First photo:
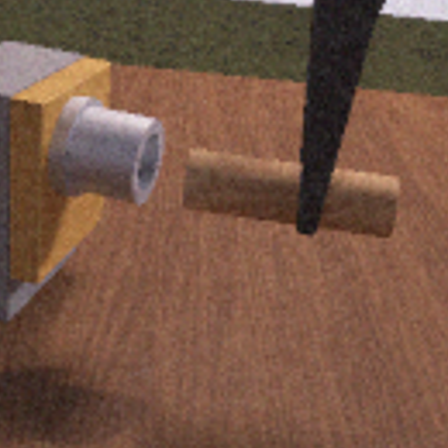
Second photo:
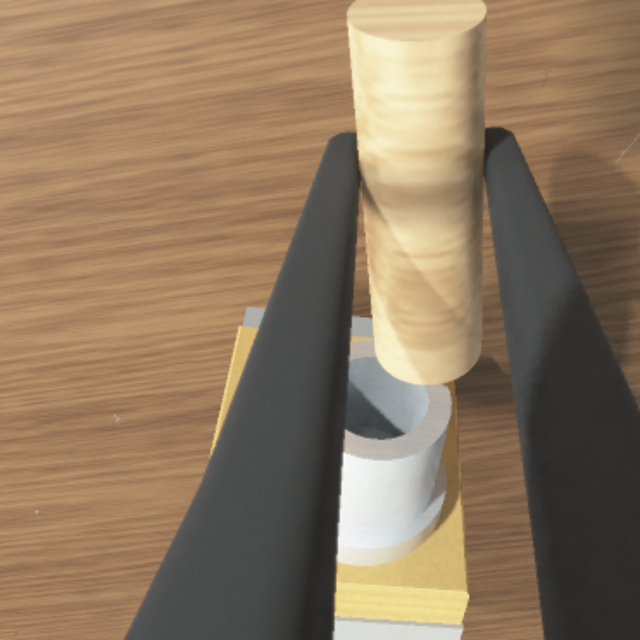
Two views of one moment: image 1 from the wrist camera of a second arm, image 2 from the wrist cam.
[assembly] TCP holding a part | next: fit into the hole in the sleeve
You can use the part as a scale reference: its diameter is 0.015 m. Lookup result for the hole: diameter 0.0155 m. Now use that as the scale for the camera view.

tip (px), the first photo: [187, 178]
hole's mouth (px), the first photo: [149, 162]
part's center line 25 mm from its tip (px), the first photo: [288, 193]
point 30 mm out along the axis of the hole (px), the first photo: [261, 187]
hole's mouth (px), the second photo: [376, 396]
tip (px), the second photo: [428, 343]
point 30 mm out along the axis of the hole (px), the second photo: [401, 238]
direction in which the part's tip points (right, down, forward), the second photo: [0.04, 0.83, 0.55]
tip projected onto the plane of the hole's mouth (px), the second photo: [416, 402]
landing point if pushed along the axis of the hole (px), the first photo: [140, 168]
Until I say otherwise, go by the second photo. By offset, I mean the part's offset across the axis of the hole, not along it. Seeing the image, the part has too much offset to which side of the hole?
The right
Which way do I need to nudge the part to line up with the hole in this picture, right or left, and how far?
Left, 6.0 mm
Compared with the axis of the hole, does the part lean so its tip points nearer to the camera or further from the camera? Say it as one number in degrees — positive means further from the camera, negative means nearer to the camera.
2
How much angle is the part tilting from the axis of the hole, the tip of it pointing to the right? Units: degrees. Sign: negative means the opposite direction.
9
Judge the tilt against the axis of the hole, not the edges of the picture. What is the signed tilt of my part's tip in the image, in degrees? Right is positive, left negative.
9°
